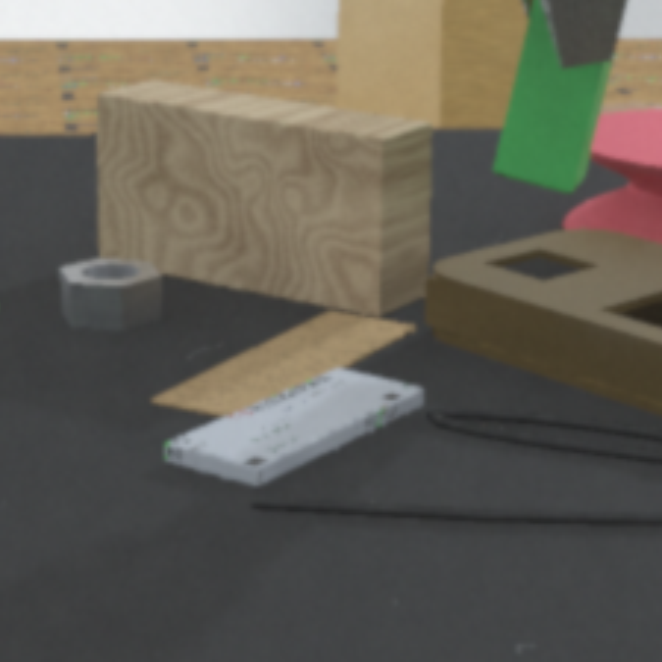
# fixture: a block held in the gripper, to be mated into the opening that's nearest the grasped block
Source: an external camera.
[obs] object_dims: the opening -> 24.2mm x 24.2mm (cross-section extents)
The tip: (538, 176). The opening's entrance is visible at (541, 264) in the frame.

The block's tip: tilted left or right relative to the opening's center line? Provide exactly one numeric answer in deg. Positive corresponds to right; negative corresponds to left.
-11
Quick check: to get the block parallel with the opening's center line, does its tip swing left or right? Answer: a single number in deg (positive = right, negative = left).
11
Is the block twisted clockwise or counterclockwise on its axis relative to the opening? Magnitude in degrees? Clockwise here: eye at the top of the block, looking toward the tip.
Counterclockwise, 33°
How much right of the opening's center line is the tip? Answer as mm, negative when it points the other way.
-2
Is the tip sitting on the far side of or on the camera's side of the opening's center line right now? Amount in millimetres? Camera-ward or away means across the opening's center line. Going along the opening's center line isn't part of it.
Can't tell exactly from this view: somewhere between 7 mm to the camera's side and 7 mm to the far side. I'd look again from closer, or from another side.
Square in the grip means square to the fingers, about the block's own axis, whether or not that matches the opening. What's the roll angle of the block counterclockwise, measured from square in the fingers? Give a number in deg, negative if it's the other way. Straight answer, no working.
-27
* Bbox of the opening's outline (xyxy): [482, 248, 600, 281]
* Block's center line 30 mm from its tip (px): (563, 76)
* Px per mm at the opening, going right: 3.4
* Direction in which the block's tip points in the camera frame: [-0.24, 0.94, 0.23]
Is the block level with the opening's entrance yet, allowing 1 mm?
No
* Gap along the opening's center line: 27 mm
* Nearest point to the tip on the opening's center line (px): (544, 175)
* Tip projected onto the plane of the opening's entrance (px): (535, 266)
